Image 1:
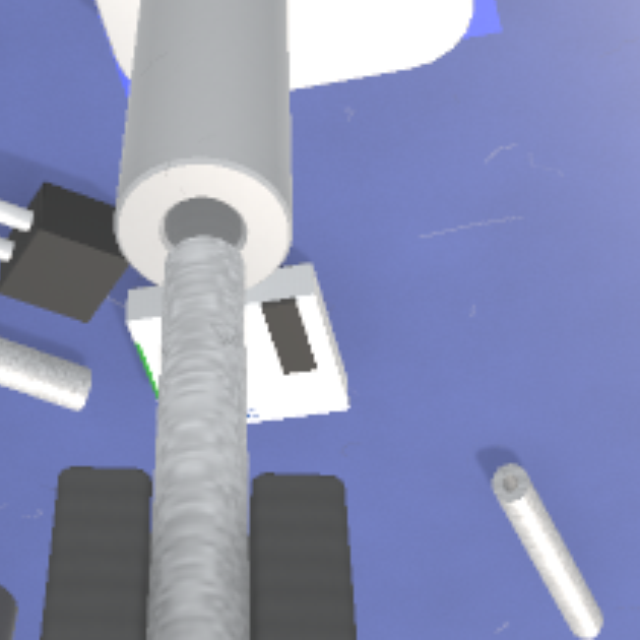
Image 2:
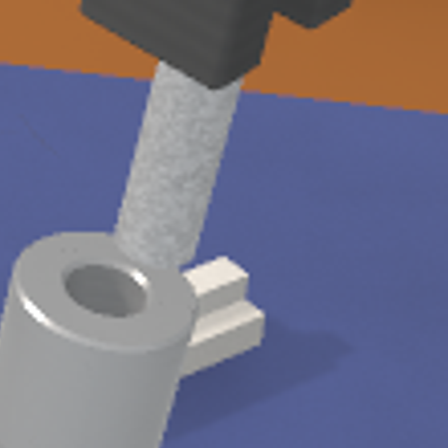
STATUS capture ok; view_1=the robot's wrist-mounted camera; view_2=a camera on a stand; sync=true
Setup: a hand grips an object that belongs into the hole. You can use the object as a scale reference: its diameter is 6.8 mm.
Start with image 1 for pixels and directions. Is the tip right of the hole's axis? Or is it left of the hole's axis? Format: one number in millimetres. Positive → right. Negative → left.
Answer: 0.3

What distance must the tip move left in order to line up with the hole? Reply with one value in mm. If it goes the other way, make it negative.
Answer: 0.3

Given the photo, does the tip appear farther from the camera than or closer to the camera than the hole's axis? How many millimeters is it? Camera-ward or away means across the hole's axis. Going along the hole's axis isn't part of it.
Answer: closer, 3.4 mm
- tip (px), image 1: (204, 267)
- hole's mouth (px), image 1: (203, 231)
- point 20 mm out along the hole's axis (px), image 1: (193, 434)
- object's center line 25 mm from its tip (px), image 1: (199, 560)
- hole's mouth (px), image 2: (106, 286)
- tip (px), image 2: (155, 241)
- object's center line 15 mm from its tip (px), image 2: (193, 96)
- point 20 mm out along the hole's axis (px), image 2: (158, 95)
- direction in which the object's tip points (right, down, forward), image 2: [-0.14, 0.81, 0.57]
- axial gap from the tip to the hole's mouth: 7.2 mm
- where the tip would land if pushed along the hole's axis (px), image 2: (136, 308)
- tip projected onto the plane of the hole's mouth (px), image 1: (207, 202)

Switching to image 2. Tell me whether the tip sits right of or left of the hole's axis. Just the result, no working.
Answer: right

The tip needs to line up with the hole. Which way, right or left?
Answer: left

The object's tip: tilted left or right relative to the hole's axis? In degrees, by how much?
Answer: right, 1 degree
